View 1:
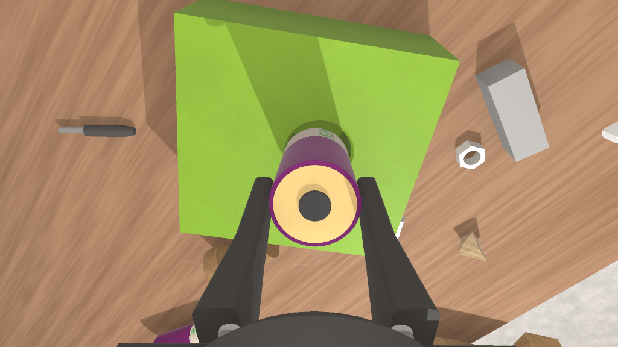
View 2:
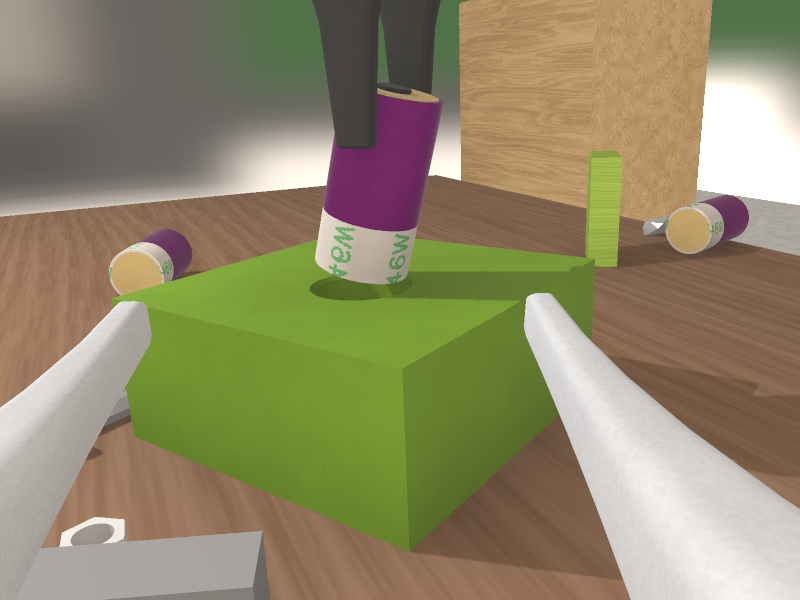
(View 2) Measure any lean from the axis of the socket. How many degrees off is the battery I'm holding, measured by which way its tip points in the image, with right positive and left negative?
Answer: -13°
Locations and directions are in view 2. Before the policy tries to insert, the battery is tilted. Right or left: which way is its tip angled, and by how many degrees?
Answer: Left, 13 degrees
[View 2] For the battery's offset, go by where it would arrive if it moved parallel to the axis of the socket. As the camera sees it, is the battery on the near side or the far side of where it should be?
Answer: the far side
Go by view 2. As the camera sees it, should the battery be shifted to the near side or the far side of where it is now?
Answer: the near side
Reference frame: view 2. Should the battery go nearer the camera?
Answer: Yes
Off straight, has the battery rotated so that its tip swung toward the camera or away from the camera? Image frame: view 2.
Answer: Away from the camera
